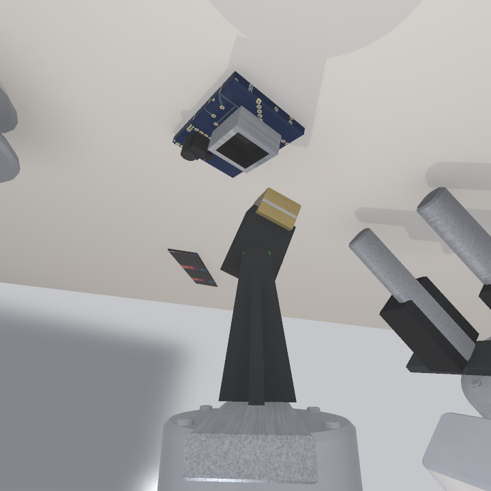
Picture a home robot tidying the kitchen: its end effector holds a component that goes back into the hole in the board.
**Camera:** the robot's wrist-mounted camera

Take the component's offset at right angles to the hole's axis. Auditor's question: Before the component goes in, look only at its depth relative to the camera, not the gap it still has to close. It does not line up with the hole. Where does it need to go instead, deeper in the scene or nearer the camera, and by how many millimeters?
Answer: Nearer the camera, 11.8 mm
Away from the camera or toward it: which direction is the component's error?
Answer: Away from the camera.
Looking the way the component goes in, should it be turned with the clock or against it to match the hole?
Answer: With it
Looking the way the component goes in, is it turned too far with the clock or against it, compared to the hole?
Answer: Against it
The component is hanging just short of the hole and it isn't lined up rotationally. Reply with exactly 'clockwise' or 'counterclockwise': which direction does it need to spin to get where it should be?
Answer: clockwise
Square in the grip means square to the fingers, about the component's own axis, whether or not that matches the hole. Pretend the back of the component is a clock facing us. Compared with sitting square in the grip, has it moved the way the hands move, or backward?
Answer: It has moved the way the hands move, 23°.
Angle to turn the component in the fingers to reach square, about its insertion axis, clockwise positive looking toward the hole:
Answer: -23°
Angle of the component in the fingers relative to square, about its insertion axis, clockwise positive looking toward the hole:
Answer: +23°
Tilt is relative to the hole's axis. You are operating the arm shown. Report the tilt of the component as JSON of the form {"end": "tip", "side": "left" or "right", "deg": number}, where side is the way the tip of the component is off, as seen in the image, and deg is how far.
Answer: {"end": "tip", "side": "right", "deg": 12}
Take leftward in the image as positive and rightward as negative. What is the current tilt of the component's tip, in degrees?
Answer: -12°
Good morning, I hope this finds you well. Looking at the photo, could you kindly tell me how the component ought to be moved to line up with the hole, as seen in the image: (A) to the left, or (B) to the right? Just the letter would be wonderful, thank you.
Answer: A
